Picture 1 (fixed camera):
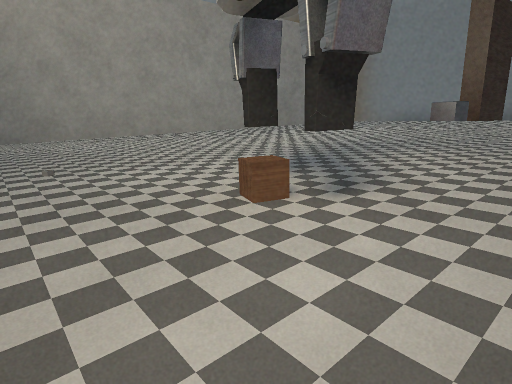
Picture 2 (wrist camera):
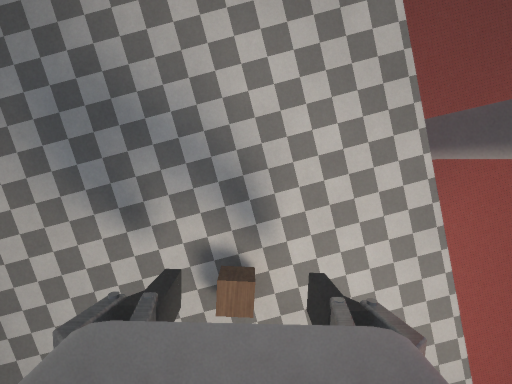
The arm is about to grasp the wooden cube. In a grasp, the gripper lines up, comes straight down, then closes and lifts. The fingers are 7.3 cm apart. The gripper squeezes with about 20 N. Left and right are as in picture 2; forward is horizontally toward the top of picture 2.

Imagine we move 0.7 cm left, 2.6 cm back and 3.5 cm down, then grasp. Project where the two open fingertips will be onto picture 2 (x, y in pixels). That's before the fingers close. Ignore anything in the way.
(184, 301) and (286, 303)

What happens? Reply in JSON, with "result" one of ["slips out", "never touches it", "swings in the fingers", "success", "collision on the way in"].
{"result": "success"}

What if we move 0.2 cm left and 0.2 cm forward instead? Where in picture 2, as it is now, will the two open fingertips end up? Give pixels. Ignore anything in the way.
(176, 286) and (303, 289)

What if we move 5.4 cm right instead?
(274, 287) and (399, 291)

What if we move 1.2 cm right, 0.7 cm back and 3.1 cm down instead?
(209, 277) and (314, 280)
